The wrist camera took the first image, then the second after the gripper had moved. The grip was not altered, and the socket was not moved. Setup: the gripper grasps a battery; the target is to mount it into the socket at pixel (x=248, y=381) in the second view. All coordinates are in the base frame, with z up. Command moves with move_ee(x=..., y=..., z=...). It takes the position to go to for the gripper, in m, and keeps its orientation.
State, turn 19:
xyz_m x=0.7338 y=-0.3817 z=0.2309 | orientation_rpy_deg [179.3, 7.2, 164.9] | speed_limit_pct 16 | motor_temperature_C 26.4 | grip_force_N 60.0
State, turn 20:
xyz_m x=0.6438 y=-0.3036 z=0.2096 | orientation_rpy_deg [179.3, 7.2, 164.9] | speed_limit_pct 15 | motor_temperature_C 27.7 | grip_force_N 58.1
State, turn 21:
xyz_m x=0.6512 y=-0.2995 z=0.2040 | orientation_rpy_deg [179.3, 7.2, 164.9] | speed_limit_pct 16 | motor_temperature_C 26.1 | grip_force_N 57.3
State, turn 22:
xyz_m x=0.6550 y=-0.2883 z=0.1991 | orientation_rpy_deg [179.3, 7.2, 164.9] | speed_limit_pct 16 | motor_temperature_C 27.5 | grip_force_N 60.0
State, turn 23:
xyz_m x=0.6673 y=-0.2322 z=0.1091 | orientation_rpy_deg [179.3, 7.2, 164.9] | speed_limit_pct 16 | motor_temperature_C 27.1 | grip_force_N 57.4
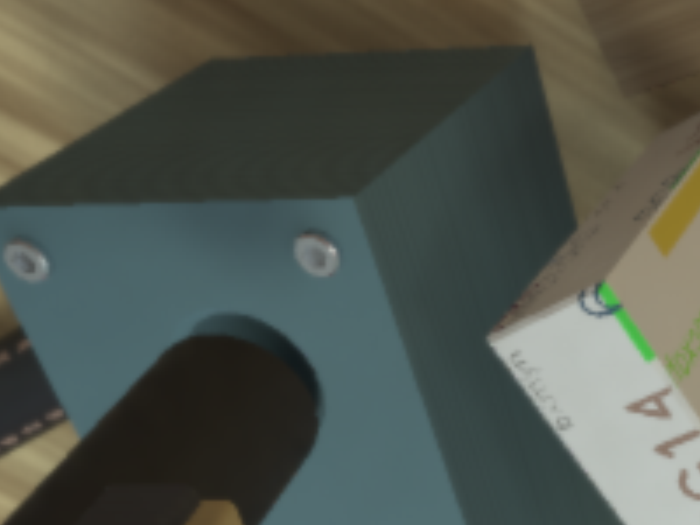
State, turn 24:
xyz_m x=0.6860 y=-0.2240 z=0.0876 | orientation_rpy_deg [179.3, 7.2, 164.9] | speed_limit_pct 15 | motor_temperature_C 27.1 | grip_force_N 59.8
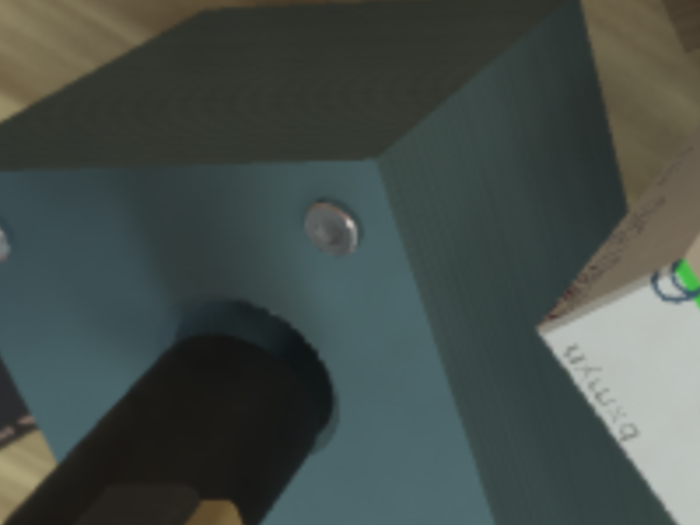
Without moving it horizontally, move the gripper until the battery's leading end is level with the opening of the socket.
move_ee(x=0.6860, y=-0.2240, z=0.0811)
